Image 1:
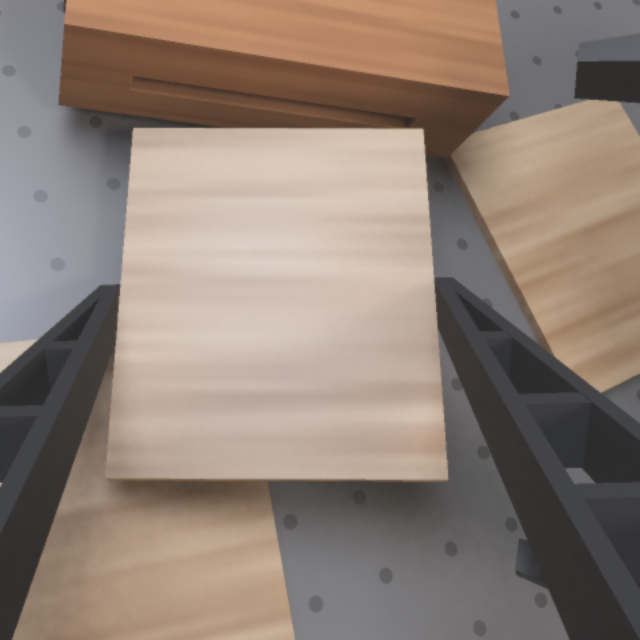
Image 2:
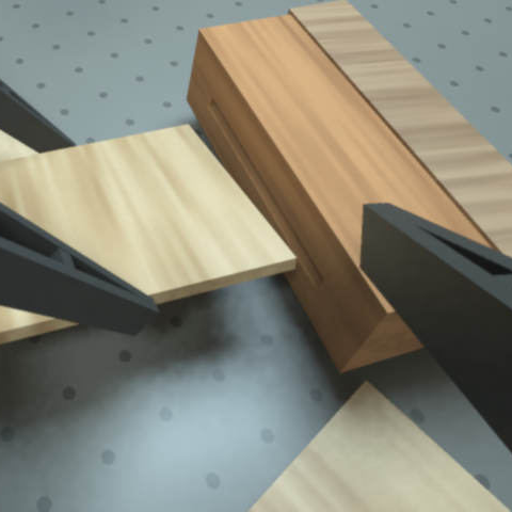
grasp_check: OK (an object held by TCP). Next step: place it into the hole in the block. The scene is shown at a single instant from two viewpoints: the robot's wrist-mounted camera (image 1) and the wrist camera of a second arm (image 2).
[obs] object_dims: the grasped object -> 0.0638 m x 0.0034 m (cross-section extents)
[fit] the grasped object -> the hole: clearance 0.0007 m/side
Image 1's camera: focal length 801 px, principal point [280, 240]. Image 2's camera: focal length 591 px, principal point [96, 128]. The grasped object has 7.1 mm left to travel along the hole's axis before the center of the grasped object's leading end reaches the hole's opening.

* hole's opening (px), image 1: [277, 104]
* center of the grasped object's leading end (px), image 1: [278, 131]
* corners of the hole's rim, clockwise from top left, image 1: [133, 77], [413, 118], [405, 129], [130, 89]
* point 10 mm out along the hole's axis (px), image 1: [278, 143]
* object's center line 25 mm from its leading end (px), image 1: [277, 236]
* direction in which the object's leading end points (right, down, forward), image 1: [0.00, -0.93, 0.37]
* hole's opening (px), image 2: [257, 179]
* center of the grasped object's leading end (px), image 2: [233, 184]
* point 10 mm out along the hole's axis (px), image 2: [223, 187]
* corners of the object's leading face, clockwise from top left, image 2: [188, 124], [297, 257], [295, 268], [188, 133]
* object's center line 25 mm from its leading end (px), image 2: [145, 204]
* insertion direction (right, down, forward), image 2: [0.96, -0.18, 0.20]
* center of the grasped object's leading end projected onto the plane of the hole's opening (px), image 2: [257, 179]
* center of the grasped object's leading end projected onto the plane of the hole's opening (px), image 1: [277, 104]
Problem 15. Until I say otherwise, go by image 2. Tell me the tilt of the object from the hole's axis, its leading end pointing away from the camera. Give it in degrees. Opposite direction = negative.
-1
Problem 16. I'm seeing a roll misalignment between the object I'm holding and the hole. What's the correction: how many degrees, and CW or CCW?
16° CW
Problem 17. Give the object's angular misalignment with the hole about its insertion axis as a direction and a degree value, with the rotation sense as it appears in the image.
anticlockwise 16 deg
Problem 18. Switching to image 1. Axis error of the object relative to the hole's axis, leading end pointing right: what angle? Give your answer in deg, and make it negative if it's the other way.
1
